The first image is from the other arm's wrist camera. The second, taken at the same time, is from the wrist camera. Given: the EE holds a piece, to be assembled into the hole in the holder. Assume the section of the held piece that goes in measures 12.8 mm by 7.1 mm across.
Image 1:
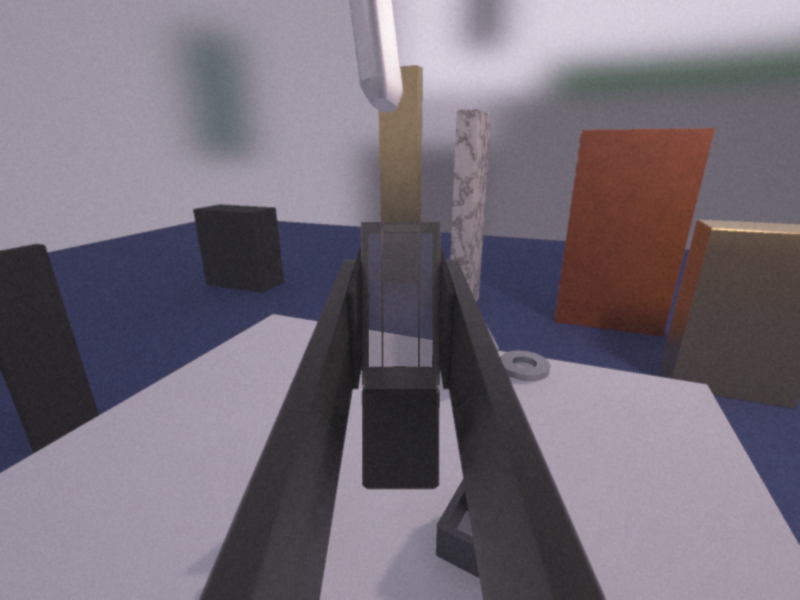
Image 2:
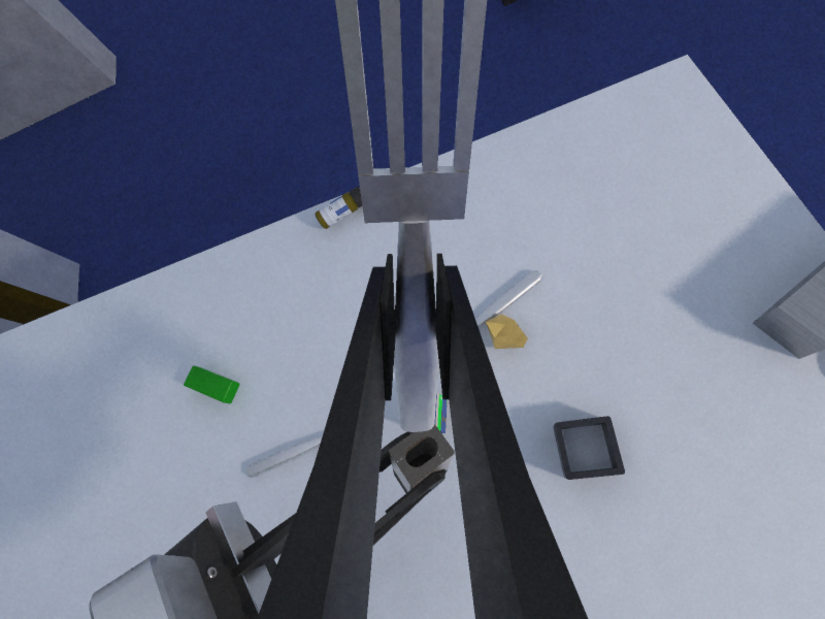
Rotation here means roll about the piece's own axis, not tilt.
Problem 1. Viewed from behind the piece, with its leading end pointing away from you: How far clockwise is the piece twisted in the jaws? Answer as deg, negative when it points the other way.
-2.2
